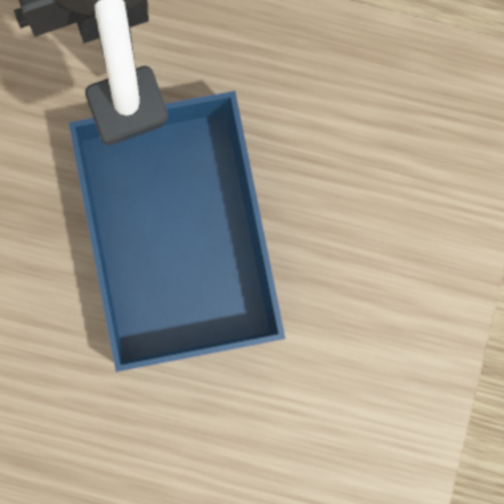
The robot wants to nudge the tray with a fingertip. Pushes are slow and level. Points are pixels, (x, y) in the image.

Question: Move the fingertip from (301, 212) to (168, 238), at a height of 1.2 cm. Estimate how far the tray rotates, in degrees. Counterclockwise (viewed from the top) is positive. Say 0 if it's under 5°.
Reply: 0
